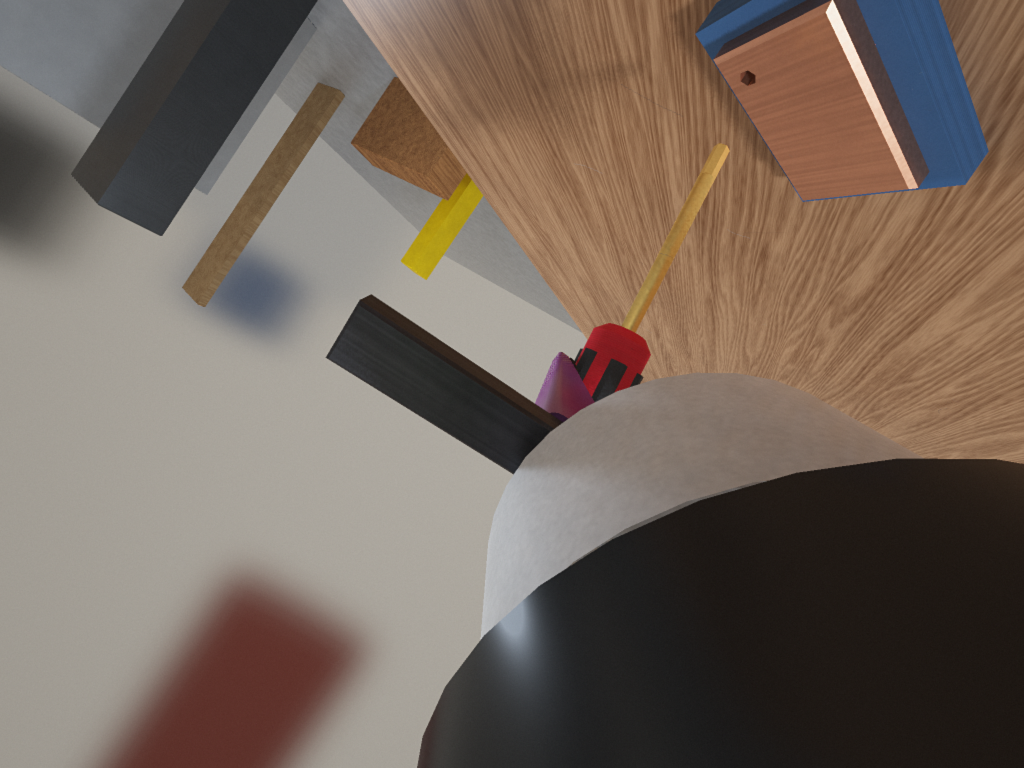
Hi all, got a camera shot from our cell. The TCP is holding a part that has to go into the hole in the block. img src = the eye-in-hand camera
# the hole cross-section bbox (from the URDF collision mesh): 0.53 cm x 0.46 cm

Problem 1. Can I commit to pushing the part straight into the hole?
No. Tilt the part's back end 7.2 degrees left, pivoting on its tip. Roll it 15.8 degrees clockwise, as seen from its back end. Shift the part 5 mm left and 1 mm to the far side. Then push it straight in.
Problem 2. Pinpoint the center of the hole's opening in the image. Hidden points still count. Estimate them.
(747, 78)
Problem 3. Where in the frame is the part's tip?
(722, 147)
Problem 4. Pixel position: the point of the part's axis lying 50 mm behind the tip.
(644, 297)
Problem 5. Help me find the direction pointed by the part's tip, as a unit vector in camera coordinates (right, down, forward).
[0.45, -0.89, -0.03]
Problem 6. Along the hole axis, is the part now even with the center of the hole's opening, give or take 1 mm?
no
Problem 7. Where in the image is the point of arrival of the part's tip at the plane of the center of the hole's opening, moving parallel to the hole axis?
(764, 86)
